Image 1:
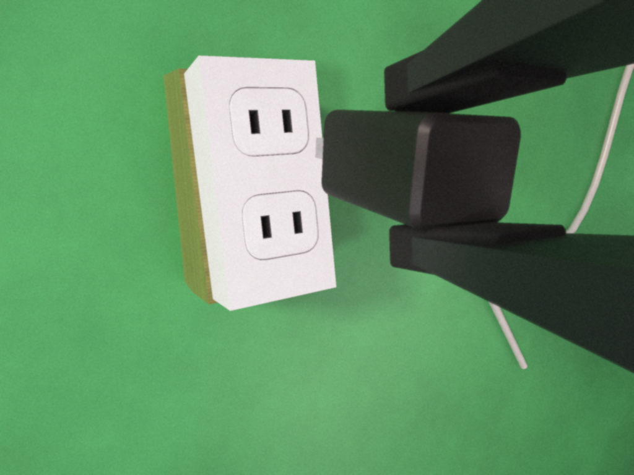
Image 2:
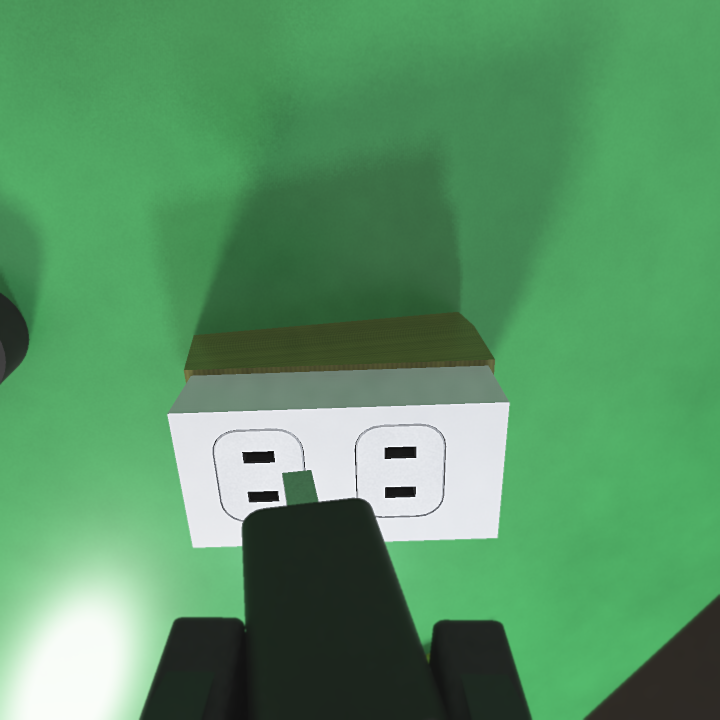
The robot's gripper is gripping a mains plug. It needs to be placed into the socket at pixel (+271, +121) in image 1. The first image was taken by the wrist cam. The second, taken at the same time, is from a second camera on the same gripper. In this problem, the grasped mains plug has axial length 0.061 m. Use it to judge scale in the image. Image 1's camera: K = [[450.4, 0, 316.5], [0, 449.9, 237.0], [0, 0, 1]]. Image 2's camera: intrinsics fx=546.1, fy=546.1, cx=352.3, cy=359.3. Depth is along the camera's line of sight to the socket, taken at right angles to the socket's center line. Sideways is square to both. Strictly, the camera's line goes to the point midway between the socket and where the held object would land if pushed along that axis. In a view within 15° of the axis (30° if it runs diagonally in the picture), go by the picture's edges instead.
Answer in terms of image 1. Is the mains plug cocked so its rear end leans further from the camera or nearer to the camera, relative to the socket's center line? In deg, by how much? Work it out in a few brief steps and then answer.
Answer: Tip at (334, 147)
50 mm back along its center line: (436, 166)
If it were straight, that would be at (443, 122)
The difference has a component of 14.3 px nearer to the camera
At about 3.33 px/mm, that's 14.3 / 3.33 = 4.3 mm
Its rear end leans asin(4.3 / 50) = 5° that way, so its tip points further from the camera
Answer: nearer, 5 degrees
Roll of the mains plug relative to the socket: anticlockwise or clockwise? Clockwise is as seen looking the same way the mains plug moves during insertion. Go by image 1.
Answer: clockwise
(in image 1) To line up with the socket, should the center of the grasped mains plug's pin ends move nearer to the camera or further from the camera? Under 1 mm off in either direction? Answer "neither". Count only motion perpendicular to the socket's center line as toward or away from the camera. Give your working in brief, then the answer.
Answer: Image 1: tip at (334, 147), socket at (271, 121)
Image 2: tip at (297, 496), socket at (261, 477)
Let g be the gap along the axis, d the offset away from image 1's camera, and s the offset downward in image 1
s ≈ 14.9 mm
In image 1 it looks 15.6 mm out along the axis: 0.41 g + 0.91 d - 0.1 s = 15.6
In image 2 it looks 2.4 mm out along the axis: 0.59 g - 0.69 d - 0.41 s = 2.4
Solving: g = 23.8 mm, d = 8.0 mm
Answer: nearer
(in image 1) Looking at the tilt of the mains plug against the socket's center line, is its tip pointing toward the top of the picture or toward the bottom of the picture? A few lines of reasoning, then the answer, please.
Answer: Tip at (334, 147)
50 mm back along its center line: (436, 166)
If it were straight, that would be at (443, 122)
The difference has a component of 39.6 px toward the bottom of the picture
At about 4.33 px/mm, that's 39.6 / 4.33 = 9.1 mm
Its rear end leans asin(9.1 / 50) = 10° that way, so its tip points toward the top of the picture
Answer: up
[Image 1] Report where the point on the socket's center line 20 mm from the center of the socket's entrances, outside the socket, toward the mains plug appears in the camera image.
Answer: (294, 111)
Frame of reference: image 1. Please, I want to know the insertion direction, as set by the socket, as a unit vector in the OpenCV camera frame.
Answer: [-0.47, -0.06, 0.88]
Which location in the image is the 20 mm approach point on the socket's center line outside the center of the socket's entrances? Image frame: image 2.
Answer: (248, 527)
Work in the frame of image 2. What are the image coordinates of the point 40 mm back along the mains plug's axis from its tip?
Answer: (327, 660)
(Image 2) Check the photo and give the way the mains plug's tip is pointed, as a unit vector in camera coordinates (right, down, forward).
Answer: [-0.21, -0.42, 0.88]
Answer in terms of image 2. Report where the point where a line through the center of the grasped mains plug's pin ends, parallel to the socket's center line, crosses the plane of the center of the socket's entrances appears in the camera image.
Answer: (304, 439)
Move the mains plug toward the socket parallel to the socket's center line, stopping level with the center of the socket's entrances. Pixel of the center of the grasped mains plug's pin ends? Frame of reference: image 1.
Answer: (302, 155)
